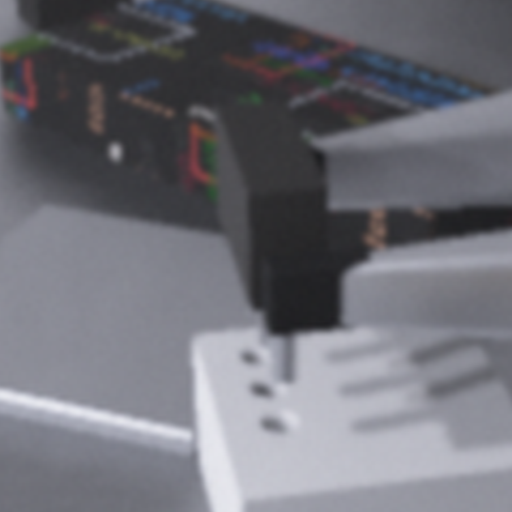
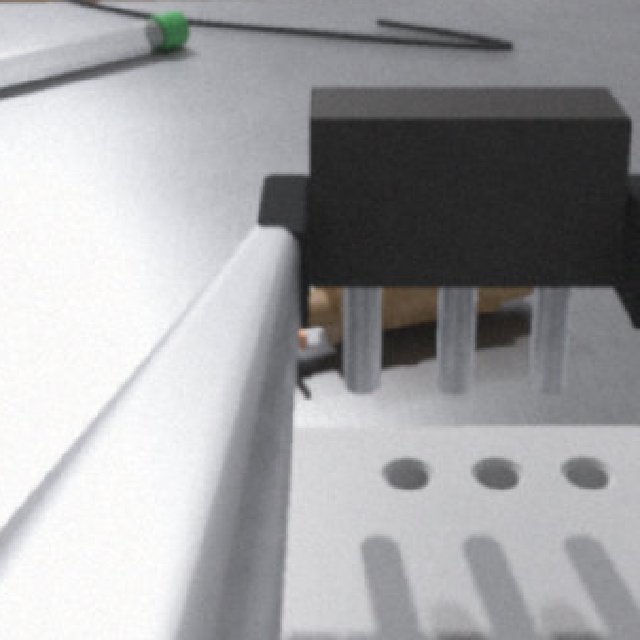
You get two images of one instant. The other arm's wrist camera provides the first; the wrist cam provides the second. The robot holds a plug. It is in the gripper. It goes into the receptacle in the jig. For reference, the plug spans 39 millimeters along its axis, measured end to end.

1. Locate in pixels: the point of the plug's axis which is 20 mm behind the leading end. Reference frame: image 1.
(270, 243)
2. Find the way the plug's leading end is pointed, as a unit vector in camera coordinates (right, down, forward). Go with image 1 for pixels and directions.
[-0.01, 0.82, 0.57]
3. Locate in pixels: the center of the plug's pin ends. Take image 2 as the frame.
(454, 384)
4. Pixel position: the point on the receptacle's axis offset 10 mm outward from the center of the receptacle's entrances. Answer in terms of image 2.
(501, 408)
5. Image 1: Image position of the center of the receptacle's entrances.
(267, 387)
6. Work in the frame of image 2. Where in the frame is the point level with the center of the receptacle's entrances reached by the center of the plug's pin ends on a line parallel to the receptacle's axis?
(451, 472)
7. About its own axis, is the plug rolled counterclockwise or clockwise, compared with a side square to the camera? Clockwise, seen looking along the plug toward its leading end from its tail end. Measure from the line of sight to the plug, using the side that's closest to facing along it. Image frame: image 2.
counterclockwise
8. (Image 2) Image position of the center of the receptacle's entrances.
(498, 473)
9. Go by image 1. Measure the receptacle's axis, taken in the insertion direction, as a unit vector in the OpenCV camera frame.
[-0.01, 0.82, 0.57]
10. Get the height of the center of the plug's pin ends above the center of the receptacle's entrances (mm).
13.4
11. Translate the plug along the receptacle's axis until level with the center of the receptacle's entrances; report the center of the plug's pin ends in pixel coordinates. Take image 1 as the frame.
(272, 405)
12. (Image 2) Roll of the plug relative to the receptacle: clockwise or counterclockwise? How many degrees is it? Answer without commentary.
0°
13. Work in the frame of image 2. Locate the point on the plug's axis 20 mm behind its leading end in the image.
(459, 244)
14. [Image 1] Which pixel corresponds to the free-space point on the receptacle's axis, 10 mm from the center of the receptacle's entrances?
(267, 341)
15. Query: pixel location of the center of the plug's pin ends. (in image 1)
(271, 343)
